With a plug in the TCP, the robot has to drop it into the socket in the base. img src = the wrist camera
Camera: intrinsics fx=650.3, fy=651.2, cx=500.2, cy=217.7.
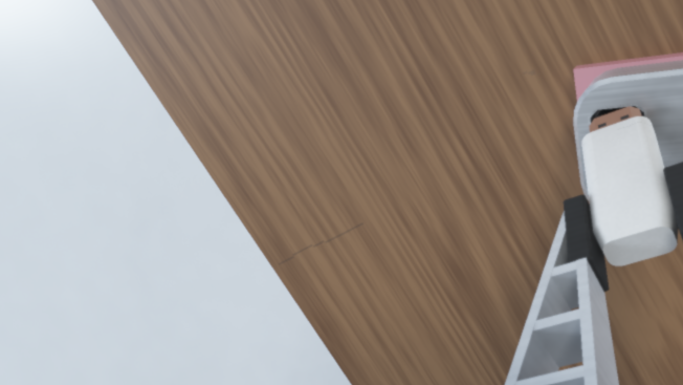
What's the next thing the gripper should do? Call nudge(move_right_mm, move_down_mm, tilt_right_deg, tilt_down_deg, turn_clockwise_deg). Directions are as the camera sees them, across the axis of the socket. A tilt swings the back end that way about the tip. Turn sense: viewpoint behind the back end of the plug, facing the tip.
nudge(0.4, 0.6, -14, -21, 12)
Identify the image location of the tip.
(614, 118)
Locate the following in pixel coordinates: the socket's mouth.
(617, 117)
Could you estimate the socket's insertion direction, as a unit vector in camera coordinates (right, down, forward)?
[0.27, -0.37, 0.89]
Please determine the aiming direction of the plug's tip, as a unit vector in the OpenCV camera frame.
[0.01, -0.69, 0.72]
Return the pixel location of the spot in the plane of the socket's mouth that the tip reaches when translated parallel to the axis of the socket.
(615, 115)
